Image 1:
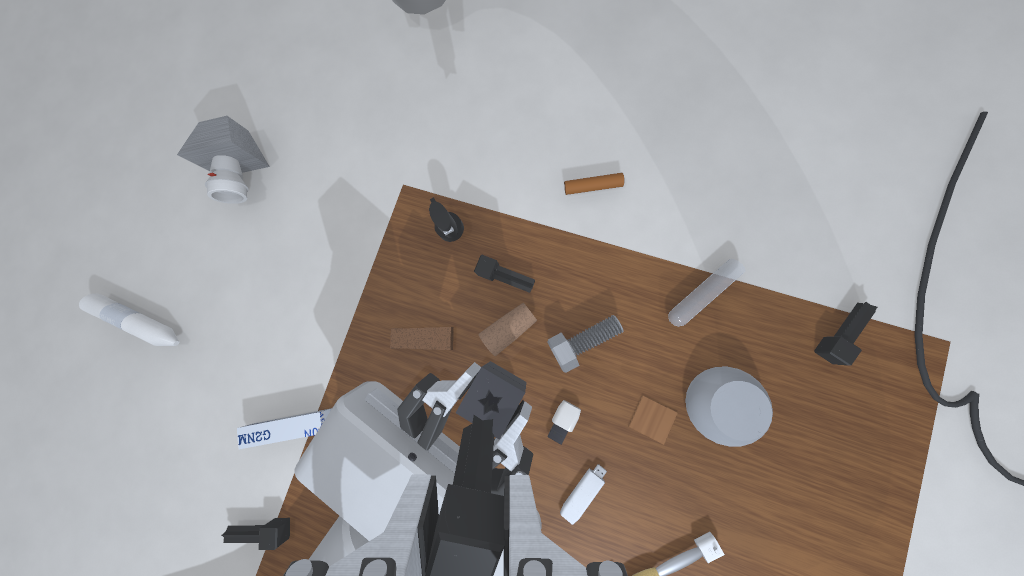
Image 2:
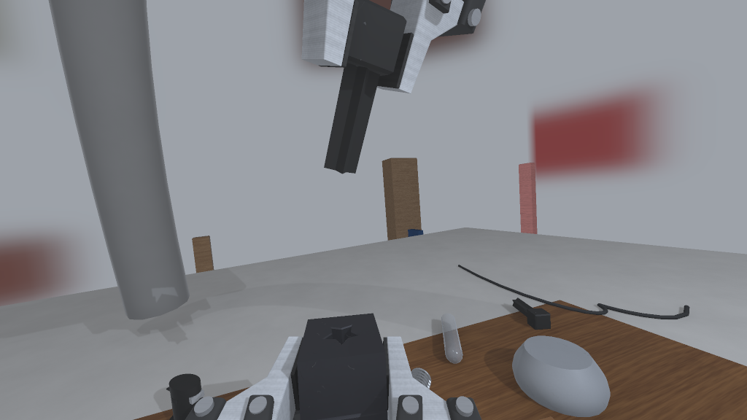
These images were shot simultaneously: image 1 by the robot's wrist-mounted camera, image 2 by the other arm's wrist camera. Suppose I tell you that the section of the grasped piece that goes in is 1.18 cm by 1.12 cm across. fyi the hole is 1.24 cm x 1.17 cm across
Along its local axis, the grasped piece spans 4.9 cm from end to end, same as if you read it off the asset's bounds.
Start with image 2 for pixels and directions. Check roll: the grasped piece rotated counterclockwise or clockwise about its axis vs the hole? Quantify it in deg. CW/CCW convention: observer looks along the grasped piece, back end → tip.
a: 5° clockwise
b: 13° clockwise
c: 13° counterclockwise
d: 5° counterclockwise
c
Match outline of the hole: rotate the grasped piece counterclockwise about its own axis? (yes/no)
no
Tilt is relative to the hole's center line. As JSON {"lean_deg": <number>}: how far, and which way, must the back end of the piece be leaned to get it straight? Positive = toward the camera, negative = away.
{"lean_deg": -20}
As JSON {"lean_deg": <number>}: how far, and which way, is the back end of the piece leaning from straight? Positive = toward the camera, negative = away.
{"lean_deg": 20}
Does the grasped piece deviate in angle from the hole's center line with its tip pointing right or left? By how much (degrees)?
left, 15°
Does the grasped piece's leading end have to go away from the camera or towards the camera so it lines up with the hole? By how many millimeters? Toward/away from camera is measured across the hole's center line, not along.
towards, 4 mm
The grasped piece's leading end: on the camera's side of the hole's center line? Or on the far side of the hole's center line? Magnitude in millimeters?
far side, 4 mm
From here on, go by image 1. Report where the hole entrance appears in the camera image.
(490, 402)
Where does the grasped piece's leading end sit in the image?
(480, 427)
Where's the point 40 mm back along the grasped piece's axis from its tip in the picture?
(467, 531)
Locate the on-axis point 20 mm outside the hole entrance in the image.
(485, 410)
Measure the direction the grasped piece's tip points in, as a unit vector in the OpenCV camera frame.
[0.00, -0.30, 0.95]
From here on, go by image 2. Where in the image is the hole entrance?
(341, 333)
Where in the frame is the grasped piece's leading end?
(339, 169)
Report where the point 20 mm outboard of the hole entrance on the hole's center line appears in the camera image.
(339, 280)
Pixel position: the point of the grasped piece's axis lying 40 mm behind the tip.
(366, 45)
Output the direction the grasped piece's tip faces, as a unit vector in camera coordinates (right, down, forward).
[-0.26, 0.90, 0.35]
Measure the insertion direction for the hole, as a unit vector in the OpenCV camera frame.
[0.04, 1.00, 0.06]
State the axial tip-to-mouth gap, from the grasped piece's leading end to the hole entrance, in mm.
60 mm
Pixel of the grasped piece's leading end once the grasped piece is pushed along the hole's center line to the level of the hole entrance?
(346, 328)
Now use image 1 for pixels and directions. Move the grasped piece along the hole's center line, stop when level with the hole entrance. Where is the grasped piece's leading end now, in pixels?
(496, 398)
